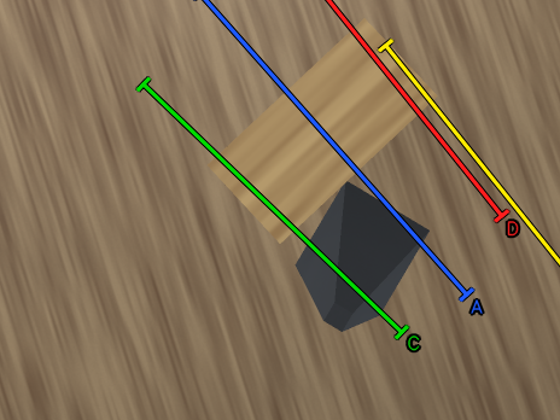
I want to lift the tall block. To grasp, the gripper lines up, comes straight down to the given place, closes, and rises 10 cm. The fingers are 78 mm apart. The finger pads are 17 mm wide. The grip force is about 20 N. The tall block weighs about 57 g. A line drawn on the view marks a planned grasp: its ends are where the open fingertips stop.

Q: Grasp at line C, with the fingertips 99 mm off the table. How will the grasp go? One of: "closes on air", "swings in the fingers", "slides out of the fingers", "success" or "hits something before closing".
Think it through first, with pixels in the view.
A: Open fingertips: (143, 84) and (401, 332)
Way in: clear.
The fingers overlap it by 19 mm from their tips.
Width at the pads: 20 mm
Once gripped, the pads press on it head-on.
Weight: about 57 g
Center of mass: (355, 116), 19 mm horizontally from the middle of where it's gripped
The pads can hold that.
Answer: success
